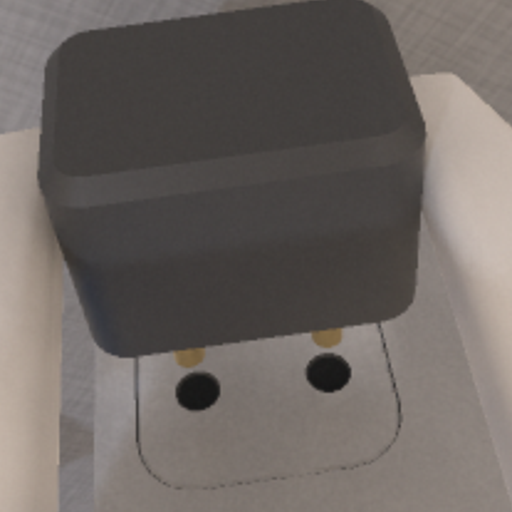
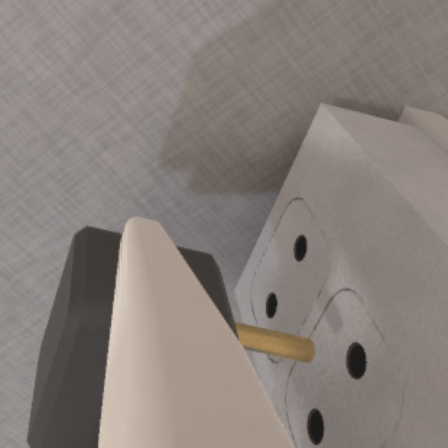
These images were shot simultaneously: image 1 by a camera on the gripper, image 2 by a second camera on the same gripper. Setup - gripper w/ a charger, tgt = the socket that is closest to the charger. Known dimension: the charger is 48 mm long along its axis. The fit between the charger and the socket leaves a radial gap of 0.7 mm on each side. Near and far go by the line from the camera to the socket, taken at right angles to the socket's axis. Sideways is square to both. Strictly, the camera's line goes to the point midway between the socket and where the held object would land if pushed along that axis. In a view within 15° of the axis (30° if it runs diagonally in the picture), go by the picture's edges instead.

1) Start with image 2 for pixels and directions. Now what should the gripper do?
It's lined up and straight, so push it straight in.
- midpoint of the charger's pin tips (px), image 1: (258, 346)
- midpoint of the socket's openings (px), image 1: (263, 381)
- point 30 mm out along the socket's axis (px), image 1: (245, 248)
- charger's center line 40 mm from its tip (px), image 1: (229, 135)
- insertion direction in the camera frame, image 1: [0.09, 0.70, 0.71]
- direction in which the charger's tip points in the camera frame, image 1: [0.09, 0.70, 0.71]
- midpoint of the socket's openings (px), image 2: (335, 394)
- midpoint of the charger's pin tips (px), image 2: (291, 385)
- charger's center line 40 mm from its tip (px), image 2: (92, 343)
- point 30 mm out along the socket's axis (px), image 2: (189, 363)
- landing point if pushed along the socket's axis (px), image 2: (335, 395)
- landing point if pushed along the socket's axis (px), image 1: (263, 382)
